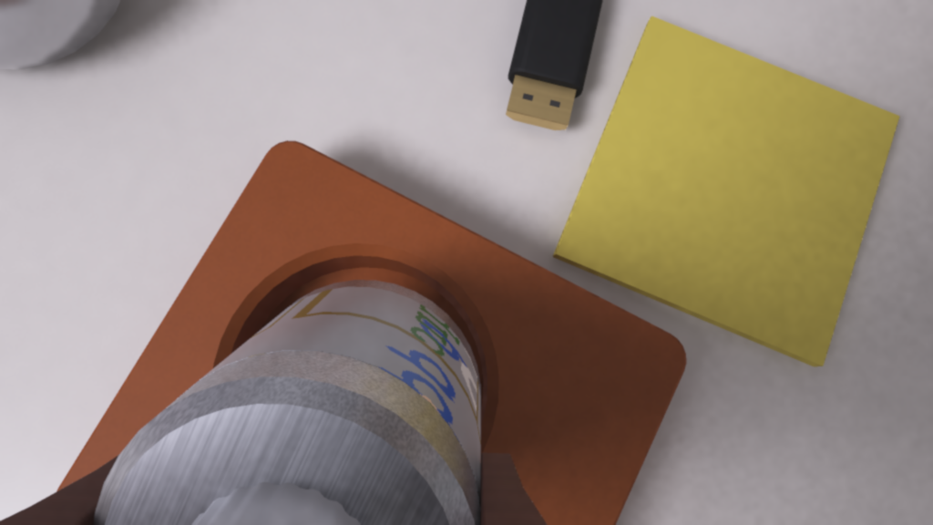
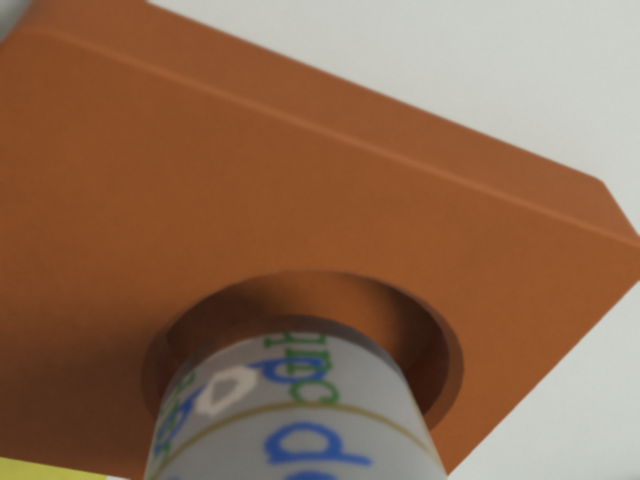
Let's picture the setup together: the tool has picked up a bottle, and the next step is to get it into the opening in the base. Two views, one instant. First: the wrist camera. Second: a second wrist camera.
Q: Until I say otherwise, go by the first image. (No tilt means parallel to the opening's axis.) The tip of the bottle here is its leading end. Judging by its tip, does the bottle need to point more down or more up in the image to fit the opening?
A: down
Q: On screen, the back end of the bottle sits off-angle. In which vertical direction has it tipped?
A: Down
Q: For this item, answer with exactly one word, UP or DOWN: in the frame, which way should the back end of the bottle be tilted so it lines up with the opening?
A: UP
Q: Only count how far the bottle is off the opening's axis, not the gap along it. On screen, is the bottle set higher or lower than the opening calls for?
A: lower
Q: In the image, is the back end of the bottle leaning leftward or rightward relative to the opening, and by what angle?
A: Leftward, 4°
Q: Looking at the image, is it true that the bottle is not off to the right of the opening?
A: No
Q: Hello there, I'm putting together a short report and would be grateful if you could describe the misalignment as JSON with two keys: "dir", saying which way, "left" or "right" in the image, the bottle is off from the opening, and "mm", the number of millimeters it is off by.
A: {"dir": "right", "mm": 2.9}
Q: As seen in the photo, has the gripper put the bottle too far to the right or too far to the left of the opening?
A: It has put it too far to the right.
